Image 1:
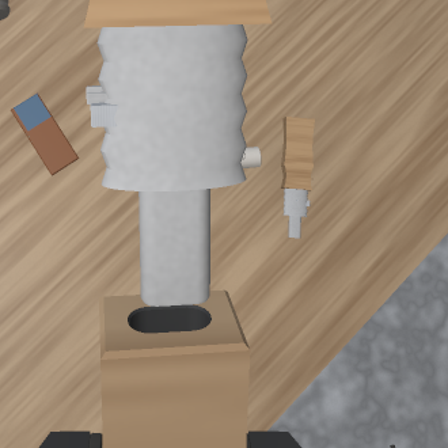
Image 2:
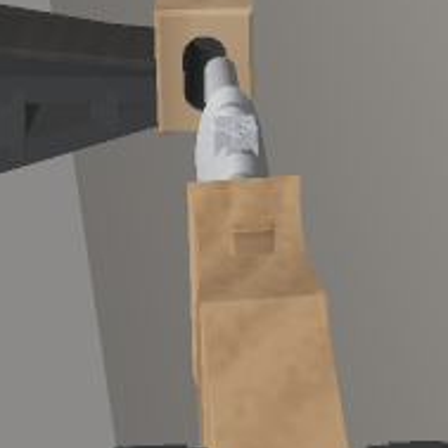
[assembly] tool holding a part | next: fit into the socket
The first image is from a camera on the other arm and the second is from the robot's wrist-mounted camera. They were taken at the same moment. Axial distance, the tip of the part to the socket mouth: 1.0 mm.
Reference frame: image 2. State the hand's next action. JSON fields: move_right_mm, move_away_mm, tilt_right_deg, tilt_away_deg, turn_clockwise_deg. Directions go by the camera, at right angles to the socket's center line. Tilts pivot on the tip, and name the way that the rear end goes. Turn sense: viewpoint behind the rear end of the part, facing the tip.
{"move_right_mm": -1.3, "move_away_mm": -0.6, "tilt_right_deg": -5, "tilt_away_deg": 1, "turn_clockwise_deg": 0}

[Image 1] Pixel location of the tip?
(175, 298)

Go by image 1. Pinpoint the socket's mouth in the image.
(169, 318)

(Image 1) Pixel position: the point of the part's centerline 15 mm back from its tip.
(173, 123)

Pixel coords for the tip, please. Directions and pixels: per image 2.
(220, 87)

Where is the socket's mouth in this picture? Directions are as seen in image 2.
(205, 74)

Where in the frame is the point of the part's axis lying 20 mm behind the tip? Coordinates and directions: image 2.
(241, 245)

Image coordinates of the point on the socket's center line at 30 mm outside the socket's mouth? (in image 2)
(190, 342)

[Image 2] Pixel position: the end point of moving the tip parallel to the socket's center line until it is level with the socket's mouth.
(220, 81)

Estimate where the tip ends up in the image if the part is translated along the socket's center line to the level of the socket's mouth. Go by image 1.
(175, 308)
